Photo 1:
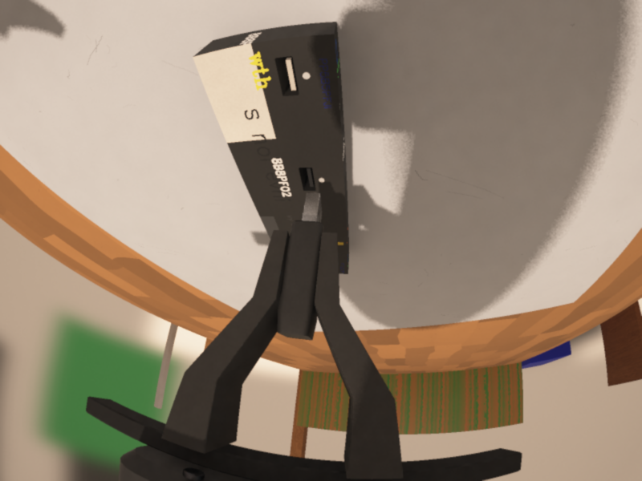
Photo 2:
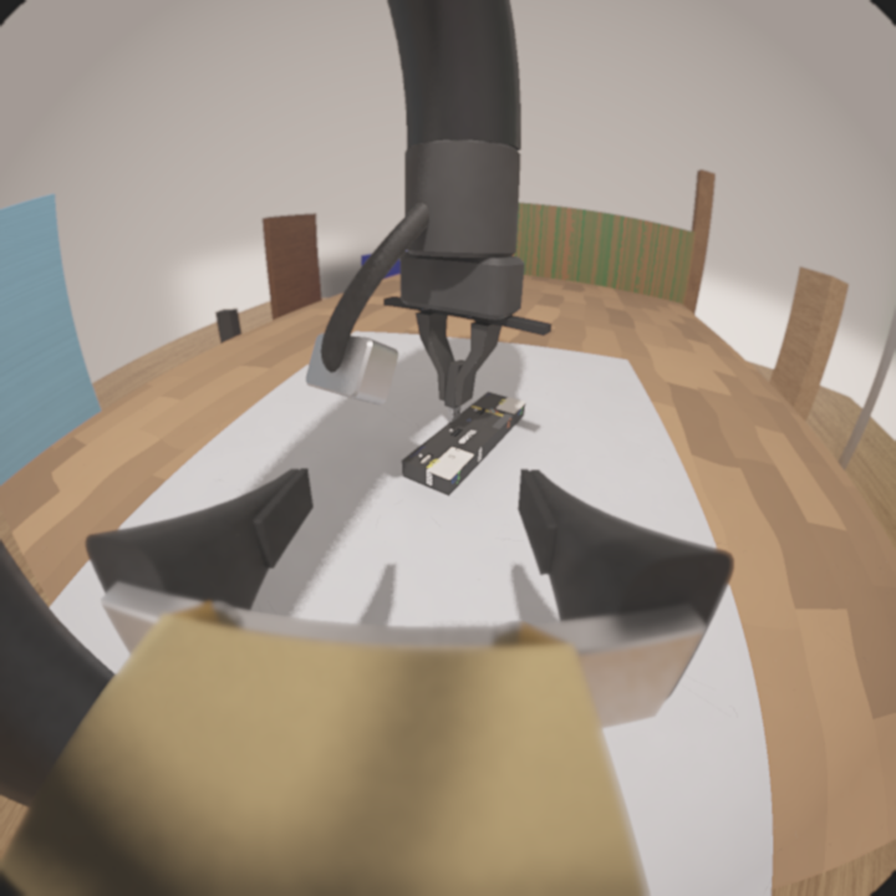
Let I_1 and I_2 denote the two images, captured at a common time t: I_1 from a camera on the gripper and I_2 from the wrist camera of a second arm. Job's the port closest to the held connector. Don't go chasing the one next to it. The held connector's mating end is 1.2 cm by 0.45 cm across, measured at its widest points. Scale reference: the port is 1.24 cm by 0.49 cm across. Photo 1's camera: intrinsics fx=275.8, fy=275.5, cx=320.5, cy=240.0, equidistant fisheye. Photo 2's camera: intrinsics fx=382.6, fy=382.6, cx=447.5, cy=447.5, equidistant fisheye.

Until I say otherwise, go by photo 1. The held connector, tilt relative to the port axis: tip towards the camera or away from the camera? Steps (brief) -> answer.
Tip at (314, 202)
30 mm back along its center line: (302, 287)
If it were straight, that would be at (303, 283)
The difference has a component of 4.3 px away from the camera
At about 1.24 px/mm, that's 4.3 / 1.24 = 3.5 mm
Its back end leans asin(3.5 / 30) = 7° that way, so its tip points towards the camera
=> Towards
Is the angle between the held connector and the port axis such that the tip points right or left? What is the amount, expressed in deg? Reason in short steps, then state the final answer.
Tip at (314, 202)
30 mm back along its center line: (302, 287)
If it were straight, that would be at (303, 283)
The difference has a component of 0.3 px left
At about 3.41 px/mm, that's 0.3 / 3.41 = 0.1 mm
Its back end leans asin(0.1 / 30) = 0° that way
=> 0°
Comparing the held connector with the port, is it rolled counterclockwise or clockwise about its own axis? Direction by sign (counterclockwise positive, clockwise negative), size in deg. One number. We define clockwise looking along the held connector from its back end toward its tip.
-3
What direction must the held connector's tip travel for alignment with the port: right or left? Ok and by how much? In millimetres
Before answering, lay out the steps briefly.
Tip at (314, 202), port at (307, 179)
Gap along the axis ≈ 10.6 mm
Pushed straight in, it lands at (317, 180)
Its miss has a component of 10.1 px right
Scale that way ≈ 2.72 px/mm
Offset = 10.1 / 2.72 = 3.7 mm
=> 3.7 mm left
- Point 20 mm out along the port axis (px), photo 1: (300, 223)
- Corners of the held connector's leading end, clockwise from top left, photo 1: (306, 192), (320, 192), (322, 211), (309, 210)
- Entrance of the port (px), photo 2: (456, 432)
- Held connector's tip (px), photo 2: (453, 419)
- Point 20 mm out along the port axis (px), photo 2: (457, 409)
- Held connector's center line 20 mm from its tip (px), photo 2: (456, 394)
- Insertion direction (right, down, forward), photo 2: [-0.02, 0.83, 0.55]
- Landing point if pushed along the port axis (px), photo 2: (452, 430)
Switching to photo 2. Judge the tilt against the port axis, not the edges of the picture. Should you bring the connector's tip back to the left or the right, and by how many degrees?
The right, 5°
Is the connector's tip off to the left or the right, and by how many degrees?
The left, 5°
